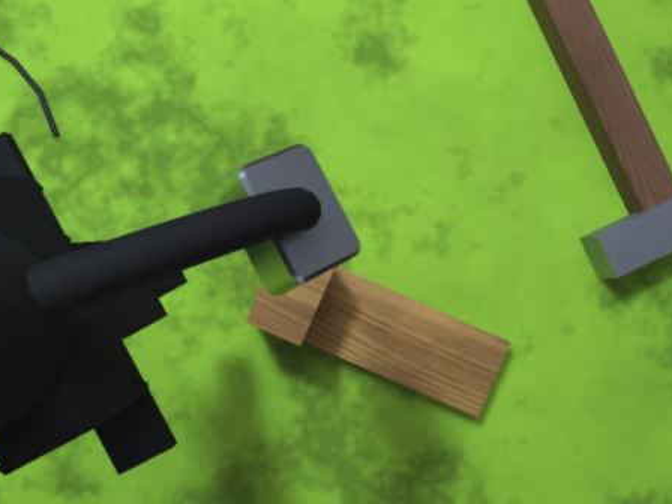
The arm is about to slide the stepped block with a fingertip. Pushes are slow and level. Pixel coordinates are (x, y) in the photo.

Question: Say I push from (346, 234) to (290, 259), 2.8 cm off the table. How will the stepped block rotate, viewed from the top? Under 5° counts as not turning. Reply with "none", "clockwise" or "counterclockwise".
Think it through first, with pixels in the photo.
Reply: In the photo, it goes mostly left.
The center of mass is at (342, 313).
The push's line passes above the center of mass.
Pushing left, above the center of mass, turns it counterclockwise.
Answer: counterclockwise
